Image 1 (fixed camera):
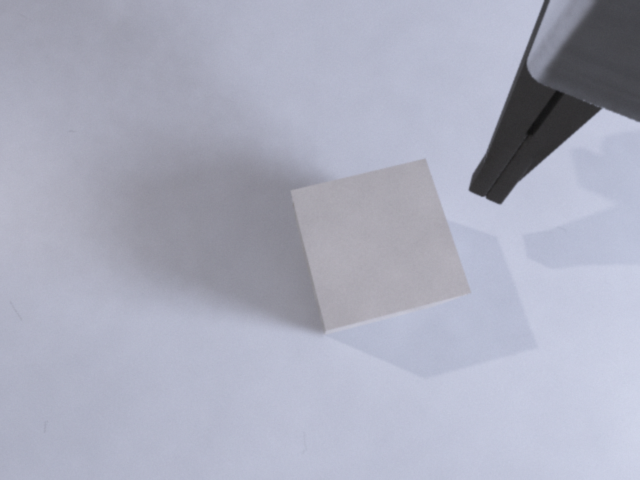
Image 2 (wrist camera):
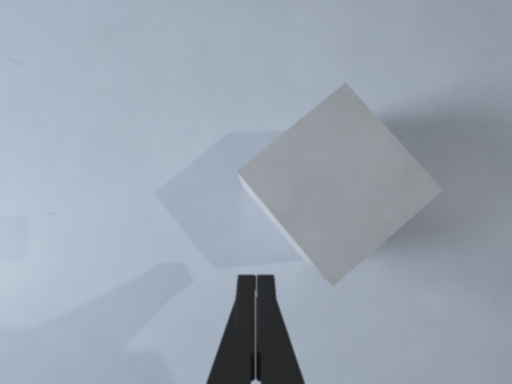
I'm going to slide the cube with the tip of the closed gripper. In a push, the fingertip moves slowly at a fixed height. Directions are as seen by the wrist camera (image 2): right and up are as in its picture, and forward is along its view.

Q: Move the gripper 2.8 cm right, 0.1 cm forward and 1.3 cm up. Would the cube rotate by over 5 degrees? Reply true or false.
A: true

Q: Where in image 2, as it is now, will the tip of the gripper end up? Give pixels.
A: (329, 251)

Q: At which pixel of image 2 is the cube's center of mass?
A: (321, 188)

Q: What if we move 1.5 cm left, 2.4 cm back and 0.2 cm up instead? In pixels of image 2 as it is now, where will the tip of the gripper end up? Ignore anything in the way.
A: (204, 311)

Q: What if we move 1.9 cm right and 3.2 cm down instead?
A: (307, 370)
